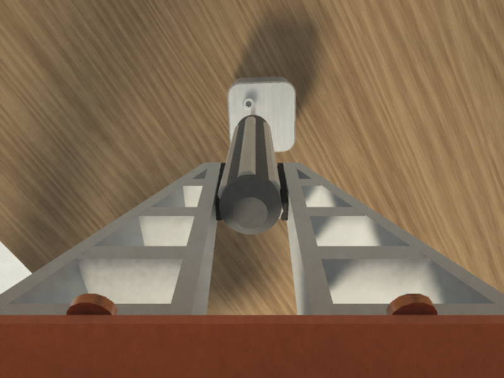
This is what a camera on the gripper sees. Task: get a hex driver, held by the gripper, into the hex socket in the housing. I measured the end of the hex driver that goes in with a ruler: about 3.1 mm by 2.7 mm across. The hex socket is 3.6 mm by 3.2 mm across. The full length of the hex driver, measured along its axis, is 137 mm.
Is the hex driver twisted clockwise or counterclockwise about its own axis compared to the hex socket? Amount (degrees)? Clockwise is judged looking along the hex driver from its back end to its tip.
Hard to tell from this view: probably between 36° clockwise and 7° counterclockwise. A closer look or another angle would help.
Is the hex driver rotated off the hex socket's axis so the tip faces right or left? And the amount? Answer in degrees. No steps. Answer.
1° right
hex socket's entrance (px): [248, 103]
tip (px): [253, 104]
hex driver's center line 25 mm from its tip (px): [253, 113]
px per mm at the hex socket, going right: 1.7
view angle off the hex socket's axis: 9°
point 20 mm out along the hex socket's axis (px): [248, 109]
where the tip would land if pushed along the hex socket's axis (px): [253, 102]
